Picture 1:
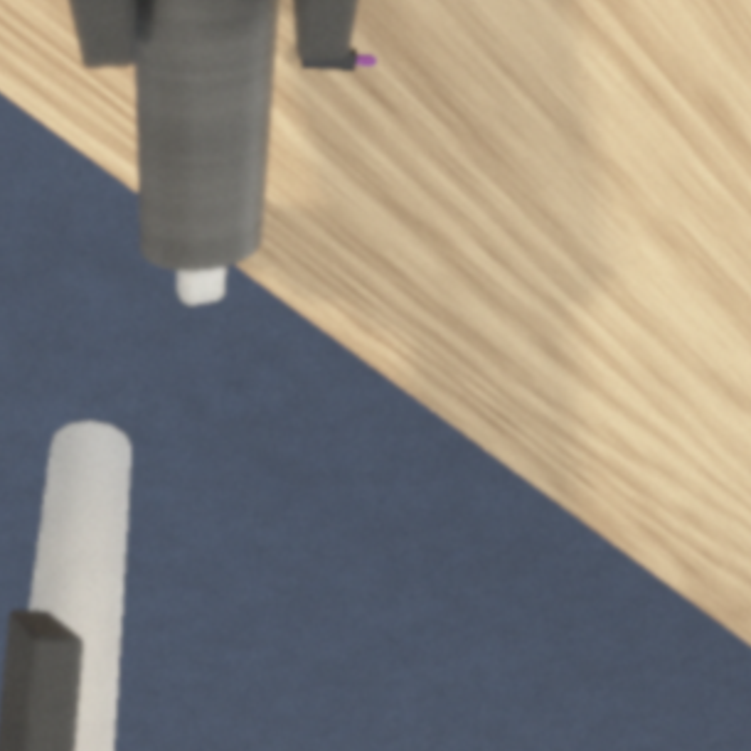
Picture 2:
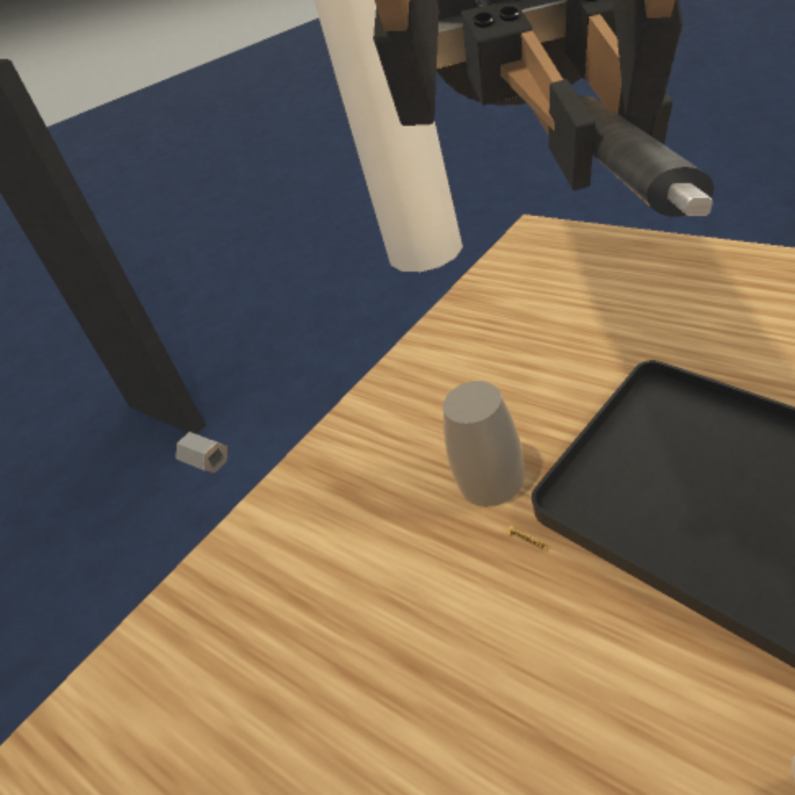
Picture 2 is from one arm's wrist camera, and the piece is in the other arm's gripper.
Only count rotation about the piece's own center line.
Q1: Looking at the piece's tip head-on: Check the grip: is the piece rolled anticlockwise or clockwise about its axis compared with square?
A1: clockwise
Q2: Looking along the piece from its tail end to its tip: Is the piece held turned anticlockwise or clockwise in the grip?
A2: anticlockwise
